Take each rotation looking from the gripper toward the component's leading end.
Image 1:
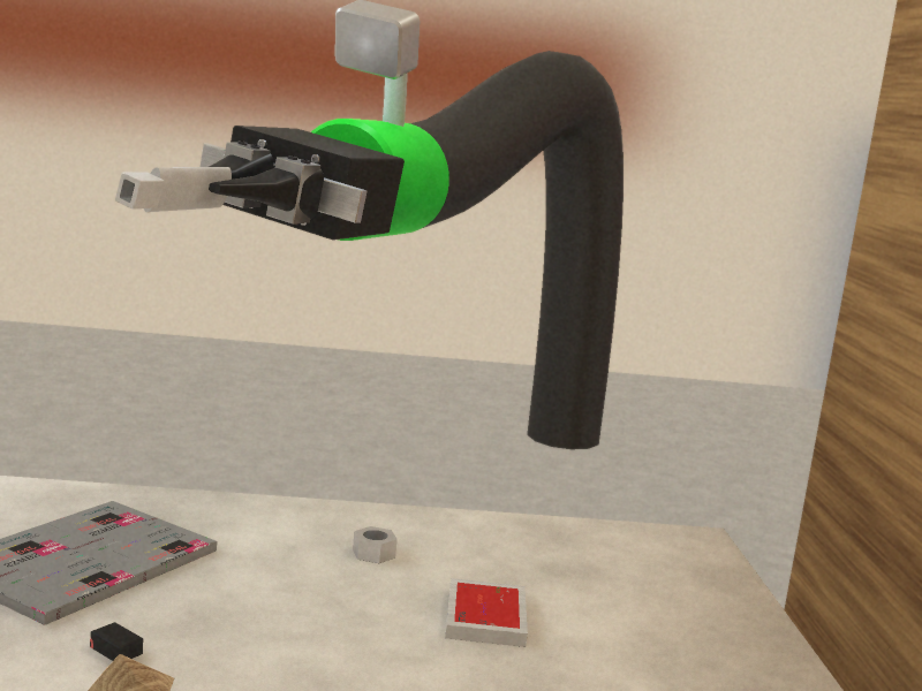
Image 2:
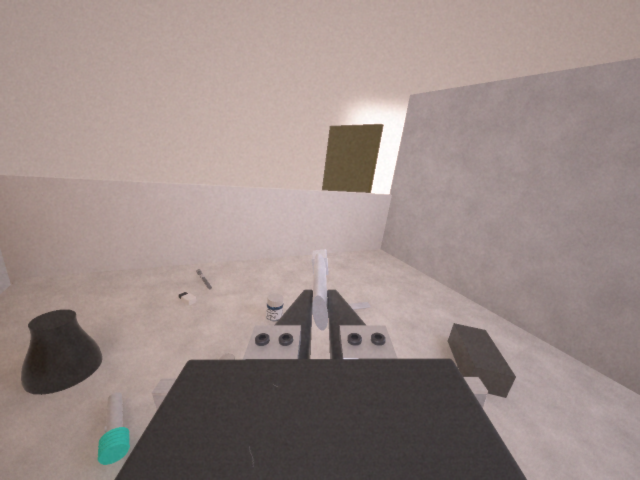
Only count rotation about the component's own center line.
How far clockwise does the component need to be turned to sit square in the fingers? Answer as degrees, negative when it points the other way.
7
